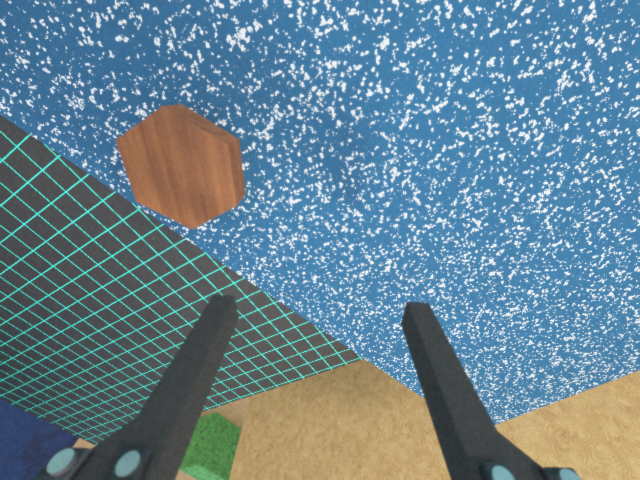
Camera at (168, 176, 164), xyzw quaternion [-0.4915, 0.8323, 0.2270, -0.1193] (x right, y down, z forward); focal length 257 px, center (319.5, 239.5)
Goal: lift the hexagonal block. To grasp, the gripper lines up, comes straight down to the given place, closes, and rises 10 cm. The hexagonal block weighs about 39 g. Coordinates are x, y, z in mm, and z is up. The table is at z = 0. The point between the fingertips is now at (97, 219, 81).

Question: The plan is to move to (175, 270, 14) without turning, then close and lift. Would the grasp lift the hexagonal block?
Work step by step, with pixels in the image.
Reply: Open fingertips: (120, 169) and (243, 172)
Their height above the table: 14 mm
Way in: clear.
The fingers overlap it by 6 mm from their tips.
Width at the pads: 60 mm
Once gripped, the pads press on it head-on.
Weight: about 39 g
Center of mass: (187, 170), 1 mm horizontally from the middle of where it's gripped
The pads can hold that.
Answer: Yes
